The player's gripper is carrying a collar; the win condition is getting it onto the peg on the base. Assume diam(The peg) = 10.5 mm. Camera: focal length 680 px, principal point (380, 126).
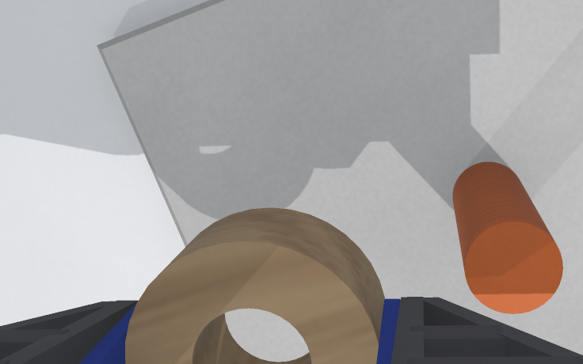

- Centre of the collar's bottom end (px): (275, 314)
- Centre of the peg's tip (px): (513, 268)
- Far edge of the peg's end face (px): (508, 313)
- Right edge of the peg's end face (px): (562, 273)
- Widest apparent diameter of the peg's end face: 98 px
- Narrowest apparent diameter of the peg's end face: 92 px
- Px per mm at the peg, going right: 9.4
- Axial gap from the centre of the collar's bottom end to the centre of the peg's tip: 2.4 mm
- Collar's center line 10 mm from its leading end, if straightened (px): (253, 361)
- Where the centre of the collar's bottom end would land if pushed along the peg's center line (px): (280, 304)

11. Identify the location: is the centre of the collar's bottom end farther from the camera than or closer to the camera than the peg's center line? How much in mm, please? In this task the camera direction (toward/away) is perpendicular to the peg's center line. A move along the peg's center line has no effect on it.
6.9 mm farther

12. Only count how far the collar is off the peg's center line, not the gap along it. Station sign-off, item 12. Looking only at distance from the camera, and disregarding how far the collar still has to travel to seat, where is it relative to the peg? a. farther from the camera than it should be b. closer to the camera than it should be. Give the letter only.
a
